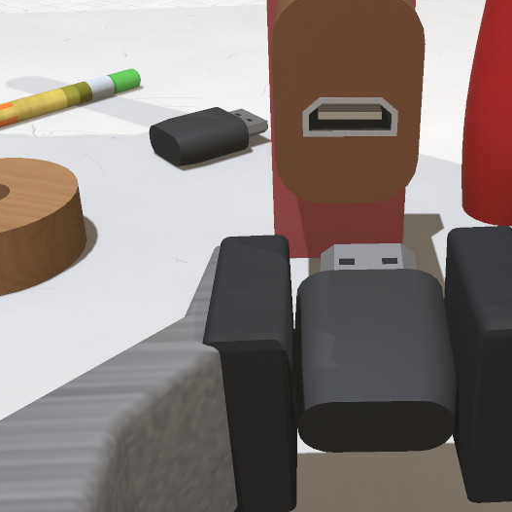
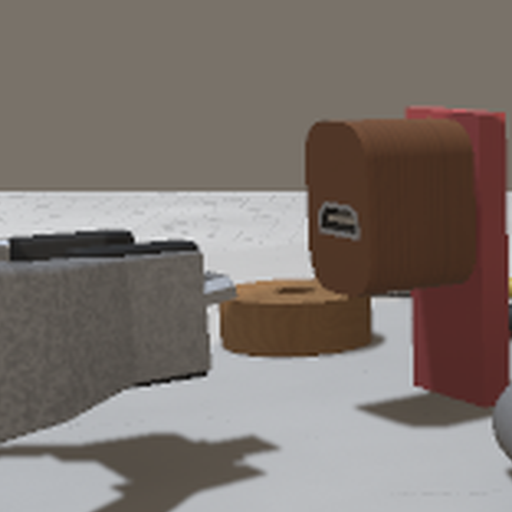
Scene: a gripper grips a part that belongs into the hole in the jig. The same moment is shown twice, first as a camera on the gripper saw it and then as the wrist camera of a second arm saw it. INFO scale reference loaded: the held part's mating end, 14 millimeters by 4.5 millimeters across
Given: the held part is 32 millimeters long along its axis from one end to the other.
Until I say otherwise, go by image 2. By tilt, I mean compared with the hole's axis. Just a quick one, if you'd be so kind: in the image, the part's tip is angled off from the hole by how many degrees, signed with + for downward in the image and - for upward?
-9°
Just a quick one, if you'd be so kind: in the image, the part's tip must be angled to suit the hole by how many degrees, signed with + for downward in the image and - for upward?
+9°
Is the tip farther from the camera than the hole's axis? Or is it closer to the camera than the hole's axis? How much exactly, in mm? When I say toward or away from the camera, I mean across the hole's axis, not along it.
Farther, 1 mm
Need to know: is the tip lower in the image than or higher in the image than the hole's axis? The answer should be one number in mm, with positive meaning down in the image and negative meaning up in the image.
11
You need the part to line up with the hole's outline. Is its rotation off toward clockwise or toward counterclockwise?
It's off toward counterclockwise.
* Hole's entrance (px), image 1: [350, 117]
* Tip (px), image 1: [367, 254]
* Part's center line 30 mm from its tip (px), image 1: [375, 414]
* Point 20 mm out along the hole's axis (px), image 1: [357, 163]
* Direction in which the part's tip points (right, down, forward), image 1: [0.00, -0.61, 0.79]
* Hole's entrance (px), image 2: [338, 220]
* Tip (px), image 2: [221, 283]
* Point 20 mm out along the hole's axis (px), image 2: [254, 227]
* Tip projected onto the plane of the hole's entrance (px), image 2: [343, 270]
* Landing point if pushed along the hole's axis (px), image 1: [356, 174]
